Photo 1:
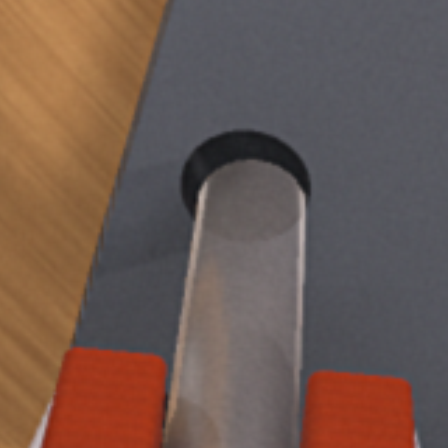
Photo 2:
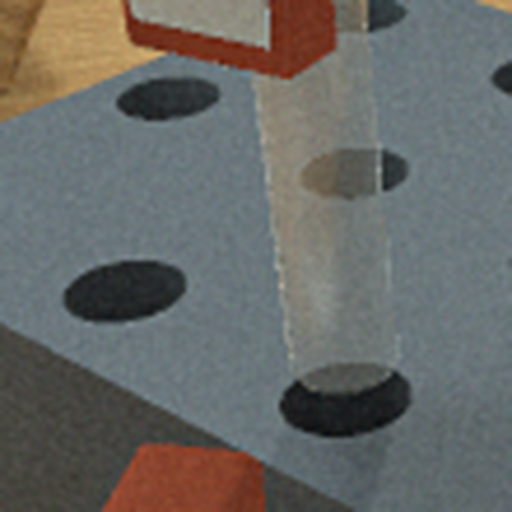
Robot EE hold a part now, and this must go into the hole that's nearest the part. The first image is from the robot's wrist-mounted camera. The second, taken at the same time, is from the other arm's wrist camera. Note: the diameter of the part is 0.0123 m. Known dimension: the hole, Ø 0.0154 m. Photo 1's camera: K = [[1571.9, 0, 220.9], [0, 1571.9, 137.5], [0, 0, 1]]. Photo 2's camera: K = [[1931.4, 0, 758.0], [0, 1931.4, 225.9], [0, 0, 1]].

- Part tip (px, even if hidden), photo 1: (252, 202)
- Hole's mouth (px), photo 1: (245, 187)
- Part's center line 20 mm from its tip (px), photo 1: (243, 301)
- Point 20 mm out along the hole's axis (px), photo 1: (235, 283)
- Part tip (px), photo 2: (345, 367)
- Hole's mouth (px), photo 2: (346, 398)
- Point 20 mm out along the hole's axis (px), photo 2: (330, 251)
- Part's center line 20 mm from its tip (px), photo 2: (328, 217)
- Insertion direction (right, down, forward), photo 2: [-0.01, 0.87, 0.50]
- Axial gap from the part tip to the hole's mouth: 4 mm
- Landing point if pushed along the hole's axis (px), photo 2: (348, 393)
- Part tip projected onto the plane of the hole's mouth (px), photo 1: (253, 185)

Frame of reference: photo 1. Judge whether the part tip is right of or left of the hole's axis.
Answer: Right
